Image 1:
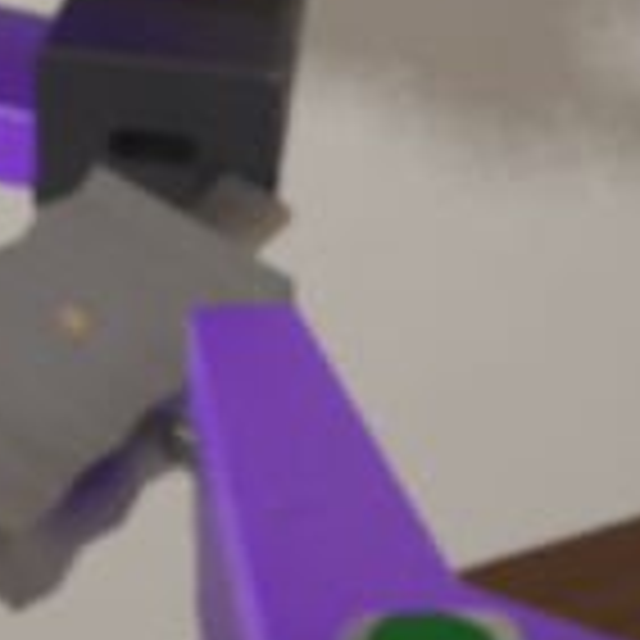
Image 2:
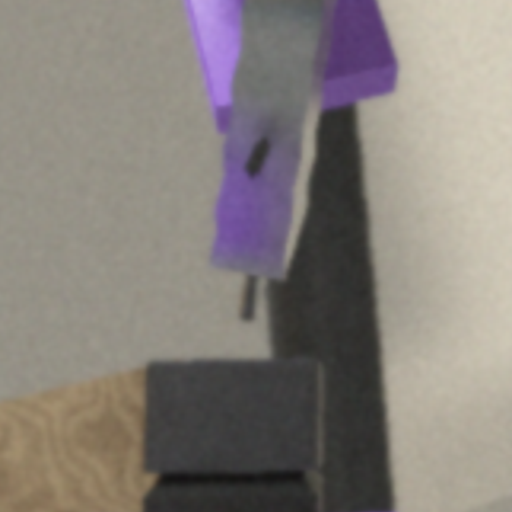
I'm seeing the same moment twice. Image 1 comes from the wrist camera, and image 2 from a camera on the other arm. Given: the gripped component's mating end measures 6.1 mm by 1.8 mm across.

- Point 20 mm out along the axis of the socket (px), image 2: (242, 138)
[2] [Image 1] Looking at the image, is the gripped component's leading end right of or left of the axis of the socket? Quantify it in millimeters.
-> Right, 8.3 mm
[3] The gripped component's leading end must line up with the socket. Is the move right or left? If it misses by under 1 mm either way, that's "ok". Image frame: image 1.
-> Left
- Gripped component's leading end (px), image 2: (250, 307)
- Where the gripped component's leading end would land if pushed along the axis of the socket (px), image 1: (265, 161)
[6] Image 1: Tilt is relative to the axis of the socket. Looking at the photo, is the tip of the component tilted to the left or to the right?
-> To the right.
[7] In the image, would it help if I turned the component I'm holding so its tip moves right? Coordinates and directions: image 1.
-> No
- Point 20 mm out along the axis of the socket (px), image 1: (108, 302)
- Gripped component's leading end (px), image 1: (259, 198)
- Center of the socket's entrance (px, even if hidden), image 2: (240, 361)
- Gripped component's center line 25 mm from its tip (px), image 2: (285, 60)
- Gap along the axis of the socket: 5.2 mm
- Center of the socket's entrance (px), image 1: (153, 147)
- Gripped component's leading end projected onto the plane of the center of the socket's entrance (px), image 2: (250, 363)
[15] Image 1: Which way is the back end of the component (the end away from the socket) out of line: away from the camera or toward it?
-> Away from the camera
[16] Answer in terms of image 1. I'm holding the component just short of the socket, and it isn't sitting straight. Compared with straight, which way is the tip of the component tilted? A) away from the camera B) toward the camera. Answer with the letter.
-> B
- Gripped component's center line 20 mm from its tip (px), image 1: (70, 363)
